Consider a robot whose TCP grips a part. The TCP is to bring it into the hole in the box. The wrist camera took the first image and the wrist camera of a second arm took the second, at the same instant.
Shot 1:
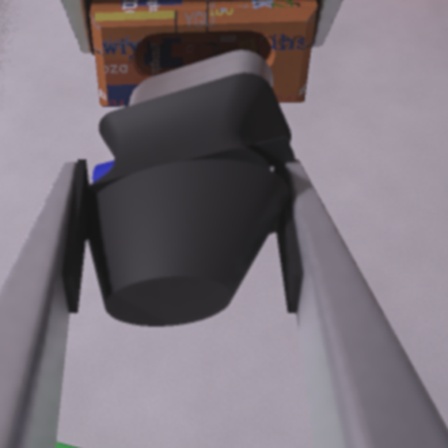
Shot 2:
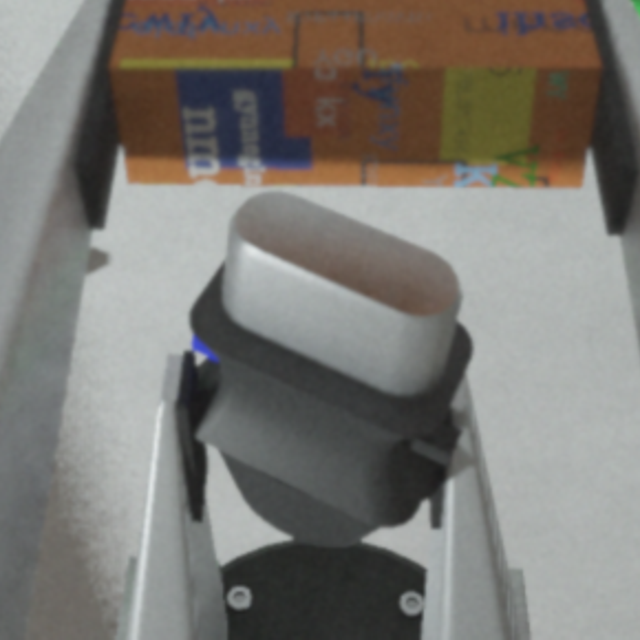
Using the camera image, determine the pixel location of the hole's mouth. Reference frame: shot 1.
(202, 56)
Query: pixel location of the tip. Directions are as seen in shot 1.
(200, 85)
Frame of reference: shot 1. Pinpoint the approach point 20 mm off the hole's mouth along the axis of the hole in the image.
(205, 109)
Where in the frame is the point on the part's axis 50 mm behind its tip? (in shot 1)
(171, 271)
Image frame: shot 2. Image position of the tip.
(344, 250)
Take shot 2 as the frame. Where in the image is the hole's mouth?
(352, 137)
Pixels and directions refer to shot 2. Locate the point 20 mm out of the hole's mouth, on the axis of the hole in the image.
(352, 256)
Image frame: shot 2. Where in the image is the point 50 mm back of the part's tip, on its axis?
(305, 478)
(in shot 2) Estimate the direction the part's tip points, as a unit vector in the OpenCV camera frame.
[0.07, -0.79, -0.61]
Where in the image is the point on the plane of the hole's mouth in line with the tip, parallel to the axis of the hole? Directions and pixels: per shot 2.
(344, 154)
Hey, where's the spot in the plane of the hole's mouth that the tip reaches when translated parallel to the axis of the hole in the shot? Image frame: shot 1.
(198, 45)
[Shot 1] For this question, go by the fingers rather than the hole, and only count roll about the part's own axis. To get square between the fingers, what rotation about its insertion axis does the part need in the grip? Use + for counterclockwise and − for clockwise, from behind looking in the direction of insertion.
-23°
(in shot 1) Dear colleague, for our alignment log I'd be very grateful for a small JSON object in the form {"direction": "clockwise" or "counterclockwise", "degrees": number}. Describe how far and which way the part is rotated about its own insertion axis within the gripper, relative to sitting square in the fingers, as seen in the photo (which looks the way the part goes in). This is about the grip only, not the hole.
{"direction": "counterclockwise", "degrees": 23}
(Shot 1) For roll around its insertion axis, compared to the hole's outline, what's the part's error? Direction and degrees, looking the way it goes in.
Counterclockwise 23°
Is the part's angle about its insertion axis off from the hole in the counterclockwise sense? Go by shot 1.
Yes.
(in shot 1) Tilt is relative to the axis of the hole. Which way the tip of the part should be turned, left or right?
It should be turned to the left.
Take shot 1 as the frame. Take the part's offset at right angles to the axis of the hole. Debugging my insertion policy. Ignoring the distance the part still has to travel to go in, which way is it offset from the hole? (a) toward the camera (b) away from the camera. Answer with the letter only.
a
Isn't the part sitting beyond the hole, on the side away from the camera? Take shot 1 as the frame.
No
